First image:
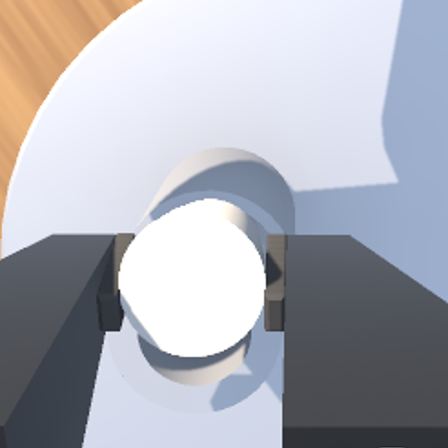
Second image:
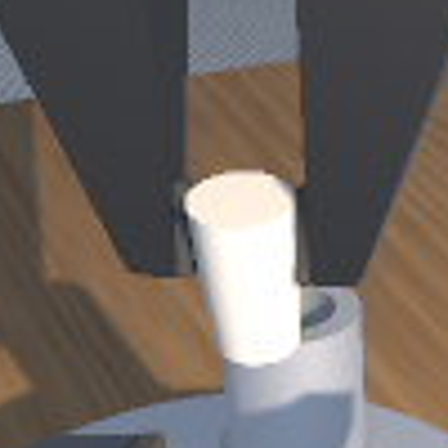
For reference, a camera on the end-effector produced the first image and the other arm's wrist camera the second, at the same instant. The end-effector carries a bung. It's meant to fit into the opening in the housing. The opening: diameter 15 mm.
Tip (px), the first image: (211, 248)
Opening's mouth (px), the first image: (194, 332)
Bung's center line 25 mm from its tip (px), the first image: (192, 284)
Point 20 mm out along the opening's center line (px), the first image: (178, 392)
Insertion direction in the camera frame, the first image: [-0.01, -0.22, 0.97]
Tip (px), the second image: (258, 338)
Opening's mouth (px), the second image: (289, 307)
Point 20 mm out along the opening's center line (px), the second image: (280, 194)
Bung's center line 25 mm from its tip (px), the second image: (240, 199)
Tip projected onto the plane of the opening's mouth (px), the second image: (258, 343)
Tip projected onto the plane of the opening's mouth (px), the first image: (211, 247)
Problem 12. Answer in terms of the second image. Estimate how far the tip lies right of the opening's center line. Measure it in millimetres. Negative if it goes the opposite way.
-5.2
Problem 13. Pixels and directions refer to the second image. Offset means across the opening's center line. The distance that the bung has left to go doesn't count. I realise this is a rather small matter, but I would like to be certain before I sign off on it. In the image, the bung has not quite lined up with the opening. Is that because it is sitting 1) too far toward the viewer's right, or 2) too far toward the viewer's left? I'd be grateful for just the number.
2
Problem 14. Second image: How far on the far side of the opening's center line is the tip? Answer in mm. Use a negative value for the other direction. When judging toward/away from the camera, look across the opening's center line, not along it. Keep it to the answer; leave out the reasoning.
-10.6
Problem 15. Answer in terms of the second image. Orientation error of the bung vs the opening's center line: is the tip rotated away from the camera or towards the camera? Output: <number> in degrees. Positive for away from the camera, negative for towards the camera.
6
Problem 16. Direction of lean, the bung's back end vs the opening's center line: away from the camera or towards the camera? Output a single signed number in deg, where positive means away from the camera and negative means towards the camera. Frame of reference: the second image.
-6
